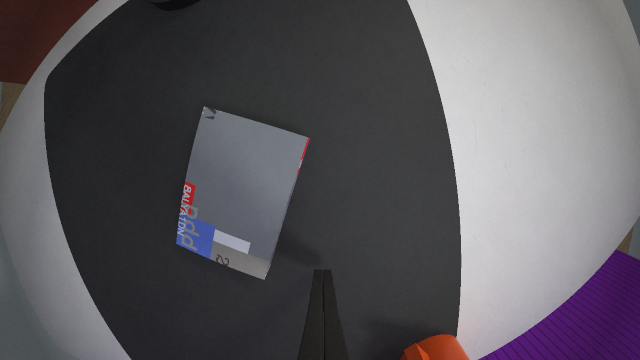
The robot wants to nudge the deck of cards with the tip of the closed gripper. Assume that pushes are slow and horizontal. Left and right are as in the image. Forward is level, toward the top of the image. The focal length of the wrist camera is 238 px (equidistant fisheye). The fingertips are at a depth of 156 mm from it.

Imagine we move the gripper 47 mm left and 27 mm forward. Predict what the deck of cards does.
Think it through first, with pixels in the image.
The push goes from (322, 273) to (252, 236).
In the image, it goes mostly left.
The center of mass is at (236, 194).
The push's line passes below the center of mass.
Pushing left, below the center of mass, turns it clockwise.
Answer: It slides, and turns clockwise by about 15° (seen from above).
